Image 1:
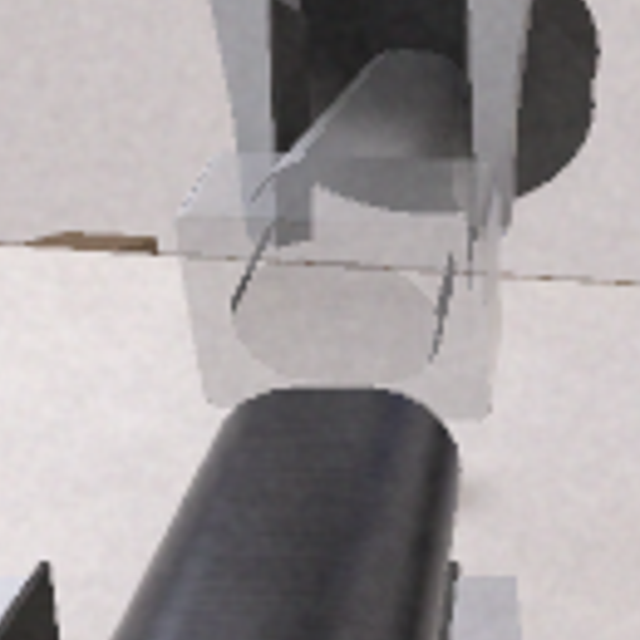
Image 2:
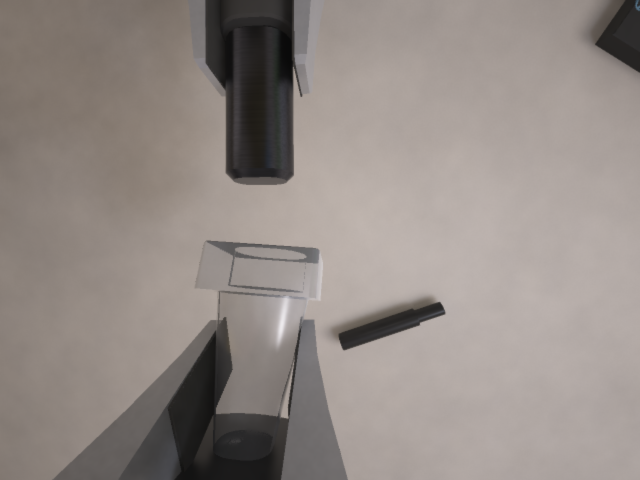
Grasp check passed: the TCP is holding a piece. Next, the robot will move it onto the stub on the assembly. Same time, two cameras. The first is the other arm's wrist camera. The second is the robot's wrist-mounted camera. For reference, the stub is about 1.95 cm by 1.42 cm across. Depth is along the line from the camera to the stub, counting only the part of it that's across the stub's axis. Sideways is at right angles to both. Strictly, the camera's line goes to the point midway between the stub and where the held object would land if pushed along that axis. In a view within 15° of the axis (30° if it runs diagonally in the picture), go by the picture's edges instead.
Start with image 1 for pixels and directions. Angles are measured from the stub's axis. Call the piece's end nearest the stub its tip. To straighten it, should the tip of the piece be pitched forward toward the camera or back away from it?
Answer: The tip should be pitched forward toward the camera.
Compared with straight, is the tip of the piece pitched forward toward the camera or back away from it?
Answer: The tip is pitched back away from the camera.
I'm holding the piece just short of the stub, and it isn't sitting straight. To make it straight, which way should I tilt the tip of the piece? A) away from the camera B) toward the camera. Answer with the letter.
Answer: B
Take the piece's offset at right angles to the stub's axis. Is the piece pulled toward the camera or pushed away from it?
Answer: pulled
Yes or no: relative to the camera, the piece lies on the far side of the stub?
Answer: No
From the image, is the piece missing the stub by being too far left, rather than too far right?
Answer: Yes
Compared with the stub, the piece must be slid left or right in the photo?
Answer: Right
